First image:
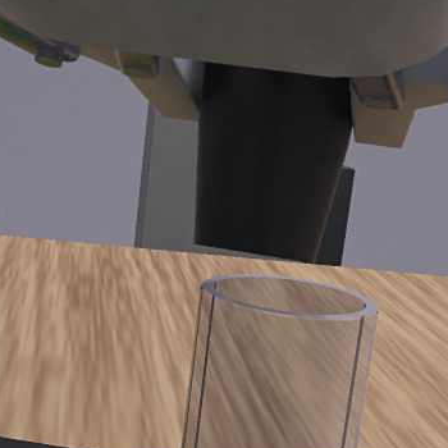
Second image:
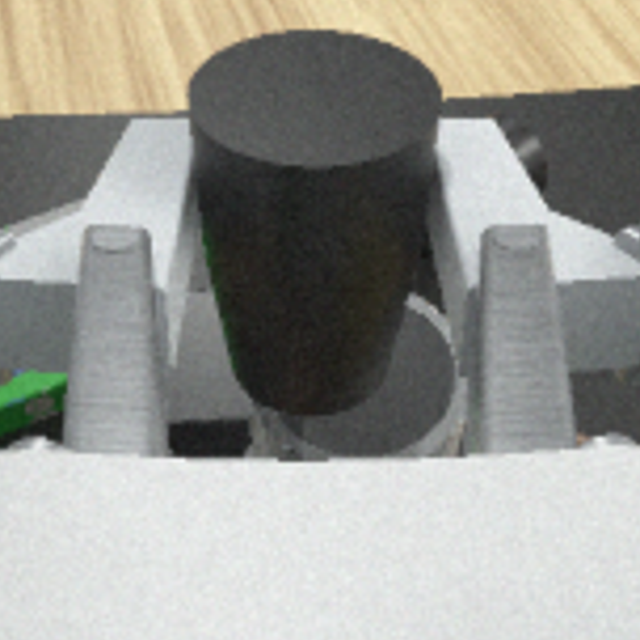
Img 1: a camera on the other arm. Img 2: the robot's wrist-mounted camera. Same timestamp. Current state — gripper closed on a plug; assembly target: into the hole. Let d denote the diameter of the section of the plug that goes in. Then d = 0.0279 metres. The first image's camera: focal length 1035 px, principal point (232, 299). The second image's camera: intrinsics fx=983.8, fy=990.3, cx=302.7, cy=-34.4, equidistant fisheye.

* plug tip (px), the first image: (253, 254)
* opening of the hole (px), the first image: (289, 294)
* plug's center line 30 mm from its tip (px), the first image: (280, 92)
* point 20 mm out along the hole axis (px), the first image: (304, 188)
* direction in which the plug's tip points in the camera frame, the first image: [-0.16, 0.99, 0.04]
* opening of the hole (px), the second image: (360, 371)
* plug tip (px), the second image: (310, 356)
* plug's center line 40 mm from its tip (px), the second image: (314, 122)
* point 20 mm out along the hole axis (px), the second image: (367, 293)
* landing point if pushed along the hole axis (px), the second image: (310, 380)
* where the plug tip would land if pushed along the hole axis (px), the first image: (249, 289)
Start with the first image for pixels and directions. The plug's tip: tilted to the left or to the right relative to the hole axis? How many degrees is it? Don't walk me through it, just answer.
left, 2°
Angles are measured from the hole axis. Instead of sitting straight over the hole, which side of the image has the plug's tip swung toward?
Left
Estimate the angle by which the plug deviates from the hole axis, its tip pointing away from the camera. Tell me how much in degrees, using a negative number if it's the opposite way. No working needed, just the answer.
-10
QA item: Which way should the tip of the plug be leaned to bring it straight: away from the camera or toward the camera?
The tip should be leaned 10° away from the camera.
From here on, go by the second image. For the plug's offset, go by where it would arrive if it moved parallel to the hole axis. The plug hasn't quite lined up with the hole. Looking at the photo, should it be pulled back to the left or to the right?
It should be pulled back to the right.
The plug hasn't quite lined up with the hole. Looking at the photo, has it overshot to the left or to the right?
It has overshot to the left.
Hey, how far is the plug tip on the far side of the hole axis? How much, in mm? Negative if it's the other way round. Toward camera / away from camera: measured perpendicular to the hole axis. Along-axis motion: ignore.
-1.9
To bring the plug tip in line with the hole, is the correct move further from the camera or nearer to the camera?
further
